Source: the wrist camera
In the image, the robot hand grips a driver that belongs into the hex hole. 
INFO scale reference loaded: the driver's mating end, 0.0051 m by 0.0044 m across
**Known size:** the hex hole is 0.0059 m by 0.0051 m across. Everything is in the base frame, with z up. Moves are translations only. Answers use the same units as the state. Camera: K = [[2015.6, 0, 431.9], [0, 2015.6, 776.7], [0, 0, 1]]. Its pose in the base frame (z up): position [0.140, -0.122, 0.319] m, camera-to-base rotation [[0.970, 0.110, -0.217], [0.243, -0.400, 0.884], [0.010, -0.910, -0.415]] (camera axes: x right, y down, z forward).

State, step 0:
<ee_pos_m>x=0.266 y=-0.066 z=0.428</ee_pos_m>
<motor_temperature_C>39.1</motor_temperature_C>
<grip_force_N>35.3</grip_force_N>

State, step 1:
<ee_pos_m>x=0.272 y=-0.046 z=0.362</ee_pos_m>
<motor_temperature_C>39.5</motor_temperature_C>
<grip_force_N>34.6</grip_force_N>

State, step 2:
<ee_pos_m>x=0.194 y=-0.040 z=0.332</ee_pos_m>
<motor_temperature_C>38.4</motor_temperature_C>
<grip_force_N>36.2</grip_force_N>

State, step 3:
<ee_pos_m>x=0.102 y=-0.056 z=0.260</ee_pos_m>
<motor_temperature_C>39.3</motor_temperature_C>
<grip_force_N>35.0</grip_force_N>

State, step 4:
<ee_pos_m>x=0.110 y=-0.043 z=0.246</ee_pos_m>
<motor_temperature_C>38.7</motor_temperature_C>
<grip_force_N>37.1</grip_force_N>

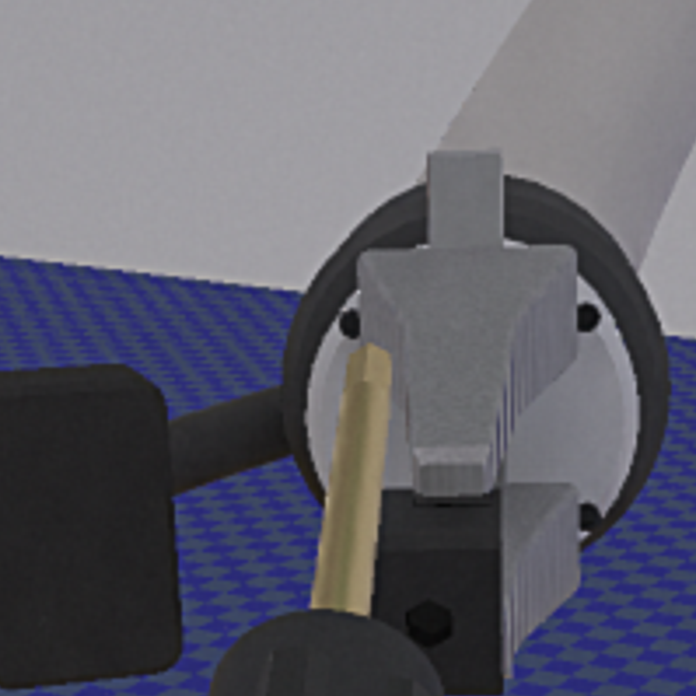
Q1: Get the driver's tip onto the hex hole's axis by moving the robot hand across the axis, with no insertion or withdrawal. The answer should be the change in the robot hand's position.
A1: x=0.007 y=-0.001 z=-0.028
